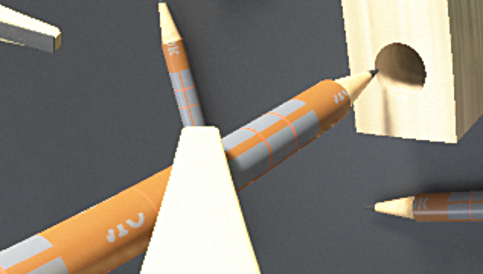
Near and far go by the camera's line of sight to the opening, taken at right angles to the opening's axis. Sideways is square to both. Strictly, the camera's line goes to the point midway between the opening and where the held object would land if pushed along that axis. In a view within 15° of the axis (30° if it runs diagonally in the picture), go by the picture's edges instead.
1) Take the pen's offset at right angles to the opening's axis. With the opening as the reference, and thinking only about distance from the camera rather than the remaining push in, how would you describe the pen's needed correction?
Closer to the camera
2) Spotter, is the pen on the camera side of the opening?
No
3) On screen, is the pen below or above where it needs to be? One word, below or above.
above
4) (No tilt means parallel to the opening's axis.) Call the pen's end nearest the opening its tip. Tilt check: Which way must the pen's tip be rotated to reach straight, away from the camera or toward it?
The tip must be rotated 2° toward the camera.
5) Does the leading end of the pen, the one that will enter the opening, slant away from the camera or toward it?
away
